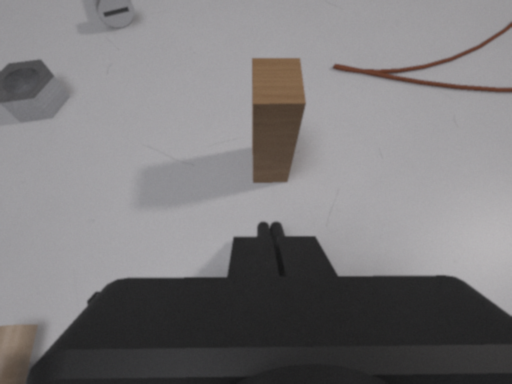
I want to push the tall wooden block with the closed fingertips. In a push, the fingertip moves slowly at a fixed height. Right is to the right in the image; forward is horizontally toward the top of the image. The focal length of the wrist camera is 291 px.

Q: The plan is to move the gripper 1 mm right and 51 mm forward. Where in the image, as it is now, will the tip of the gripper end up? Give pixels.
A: [269, 160]

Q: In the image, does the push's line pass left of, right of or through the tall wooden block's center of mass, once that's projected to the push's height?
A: Through it

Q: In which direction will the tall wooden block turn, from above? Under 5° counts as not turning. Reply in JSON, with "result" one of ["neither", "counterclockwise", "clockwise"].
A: {"result": "neither"}
